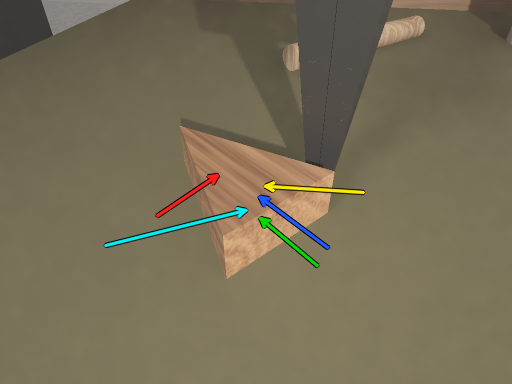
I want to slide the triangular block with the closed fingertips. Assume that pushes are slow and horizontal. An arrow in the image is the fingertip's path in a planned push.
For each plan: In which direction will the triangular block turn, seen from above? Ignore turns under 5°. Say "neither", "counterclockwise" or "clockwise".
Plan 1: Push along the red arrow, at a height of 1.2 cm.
clockwise
